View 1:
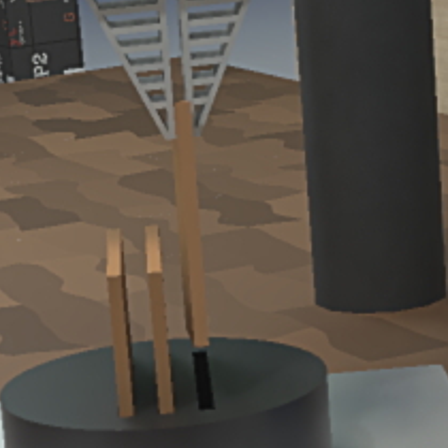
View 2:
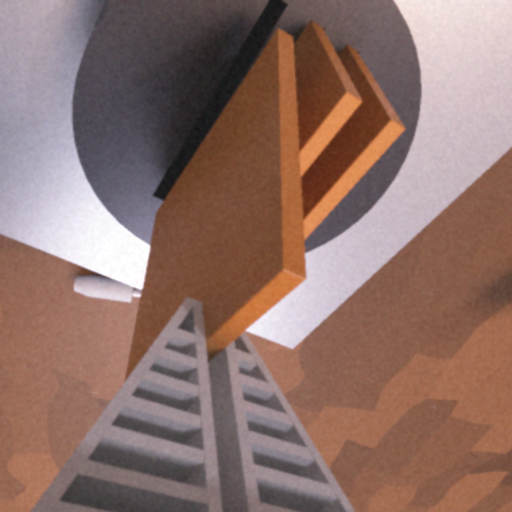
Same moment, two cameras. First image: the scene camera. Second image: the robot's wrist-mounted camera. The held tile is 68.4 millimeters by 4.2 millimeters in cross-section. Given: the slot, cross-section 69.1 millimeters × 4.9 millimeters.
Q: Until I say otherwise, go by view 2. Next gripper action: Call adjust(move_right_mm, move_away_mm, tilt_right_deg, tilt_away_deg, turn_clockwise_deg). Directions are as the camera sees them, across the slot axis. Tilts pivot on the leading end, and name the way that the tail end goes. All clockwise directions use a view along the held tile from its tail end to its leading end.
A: adjust(0.0, -1.5, 6, -8, 1)
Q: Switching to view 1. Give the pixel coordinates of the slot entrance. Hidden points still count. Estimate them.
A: (203, 379)
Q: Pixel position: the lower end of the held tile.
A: (196, 337)
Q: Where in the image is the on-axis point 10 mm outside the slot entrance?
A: (200, 349)
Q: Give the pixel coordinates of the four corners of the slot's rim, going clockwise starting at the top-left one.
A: (192, 352), (206, 350), (215, 409), (199, 410)
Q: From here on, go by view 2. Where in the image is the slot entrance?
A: (211, 112)
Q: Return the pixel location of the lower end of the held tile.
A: (213, 139)
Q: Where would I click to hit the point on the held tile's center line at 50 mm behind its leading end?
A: (198, 275)
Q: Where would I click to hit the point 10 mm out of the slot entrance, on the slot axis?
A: (212, 128)
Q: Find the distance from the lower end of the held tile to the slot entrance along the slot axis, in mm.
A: 13.5 mm
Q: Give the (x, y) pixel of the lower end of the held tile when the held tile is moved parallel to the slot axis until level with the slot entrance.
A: (211, 117)
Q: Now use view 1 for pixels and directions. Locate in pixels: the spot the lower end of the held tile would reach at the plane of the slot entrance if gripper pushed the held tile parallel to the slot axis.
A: (200, 378)
